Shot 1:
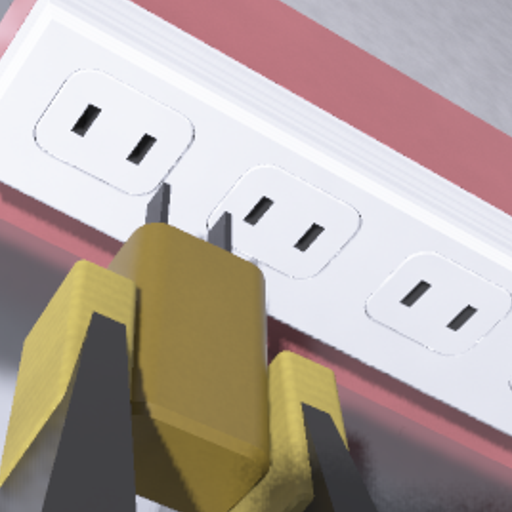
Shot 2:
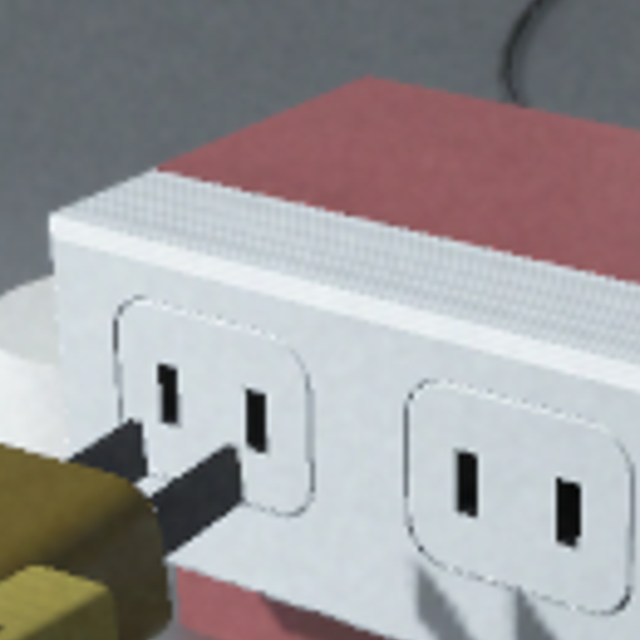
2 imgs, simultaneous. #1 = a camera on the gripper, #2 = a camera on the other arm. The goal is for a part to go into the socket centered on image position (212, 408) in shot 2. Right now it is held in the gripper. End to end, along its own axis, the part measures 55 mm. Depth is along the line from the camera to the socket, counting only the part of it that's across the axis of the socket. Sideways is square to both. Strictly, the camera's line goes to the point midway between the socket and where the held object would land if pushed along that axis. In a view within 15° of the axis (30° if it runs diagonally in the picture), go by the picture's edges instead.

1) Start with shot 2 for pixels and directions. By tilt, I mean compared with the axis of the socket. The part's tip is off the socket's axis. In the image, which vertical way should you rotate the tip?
Down
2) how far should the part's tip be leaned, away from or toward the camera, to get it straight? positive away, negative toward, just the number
+2°
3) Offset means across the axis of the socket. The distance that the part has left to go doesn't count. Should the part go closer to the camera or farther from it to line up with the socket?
Farther
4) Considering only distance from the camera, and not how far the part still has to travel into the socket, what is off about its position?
It is too close to the camera
